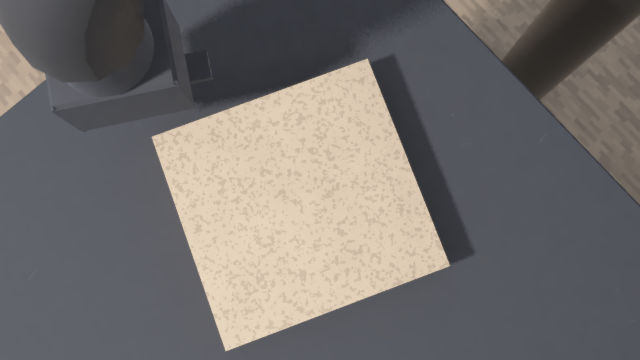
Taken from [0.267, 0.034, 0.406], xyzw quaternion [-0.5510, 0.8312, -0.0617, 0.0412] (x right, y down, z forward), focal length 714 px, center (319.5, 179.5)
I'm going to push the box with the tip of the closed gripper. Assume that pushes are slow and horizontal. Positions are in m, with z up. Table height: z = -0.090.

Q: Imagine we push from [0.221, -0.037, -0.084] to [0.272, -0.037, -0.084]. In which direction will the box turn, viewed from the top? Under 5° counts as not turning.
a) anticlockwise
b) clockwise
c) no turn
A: a
